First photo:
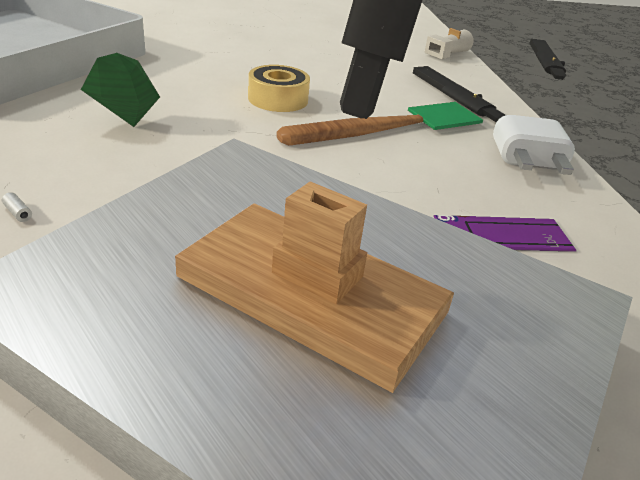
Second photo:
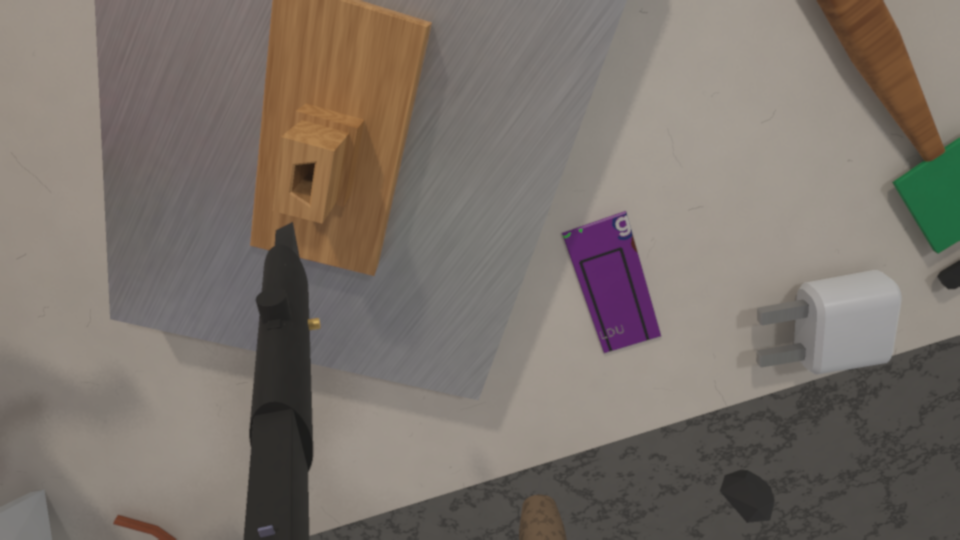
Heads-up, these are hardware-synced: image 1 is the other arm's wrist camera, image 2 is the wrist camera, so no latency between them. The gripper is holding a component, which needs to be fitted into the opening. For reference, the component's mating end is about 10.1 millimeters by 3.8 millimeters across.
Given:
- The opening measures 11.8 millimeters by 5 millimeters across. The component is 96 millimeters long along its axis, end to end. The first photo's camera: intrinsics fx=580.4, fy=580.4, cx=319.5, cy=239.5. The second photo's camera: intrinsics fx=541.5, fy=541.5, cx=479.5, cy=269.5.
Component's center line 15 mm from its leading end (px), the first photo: [369, 60]

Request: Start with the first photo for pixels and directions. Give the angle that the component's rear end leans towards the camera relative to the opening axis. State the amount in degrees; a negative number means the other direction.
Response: -14

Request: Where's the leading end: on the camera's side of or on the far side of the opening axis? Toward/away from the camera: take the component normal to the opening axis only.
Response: Far side

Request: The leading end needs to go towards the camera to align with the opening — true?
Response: Yes
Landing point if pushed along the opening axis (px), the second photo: [320, 194]

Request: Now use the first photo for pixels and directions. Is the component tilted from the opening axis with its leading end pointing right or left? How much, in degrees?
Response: 9° left

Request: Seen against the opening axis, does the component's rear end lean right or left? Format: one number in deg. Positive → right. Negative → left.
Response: +9
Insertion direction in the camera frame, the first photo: [-0.10, 0.81, 0.58]
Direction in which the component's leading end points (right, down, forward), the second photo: [-0.27, -0.55, 0.79]
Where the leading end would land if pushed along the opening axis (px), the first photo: [341, 197]
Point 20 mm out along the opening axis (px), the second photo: [276, 210]
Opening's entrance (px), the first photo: [326, 201]
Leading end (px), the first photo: [353, 115]
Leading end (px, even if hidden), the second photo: [287, 238]
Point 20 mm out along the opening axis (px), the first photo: [334, 141]

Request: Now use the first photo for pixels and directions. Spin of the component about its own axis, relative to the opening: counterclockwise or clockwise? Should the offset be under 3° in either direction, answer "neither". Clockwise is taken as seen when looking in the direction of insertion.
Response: Counterclockwise
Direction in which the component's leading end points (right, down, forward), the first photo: [-0.27, 0.89, 0.36]

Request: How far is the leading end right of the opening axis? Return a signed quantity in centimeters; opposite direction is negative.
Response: +0.43

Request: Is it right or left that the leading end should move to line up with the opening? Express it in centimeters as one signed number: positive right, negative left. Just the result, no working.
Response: -0.43
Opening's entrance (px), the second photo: [302, 181]
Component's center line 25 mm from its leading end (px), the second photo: [286, 306]
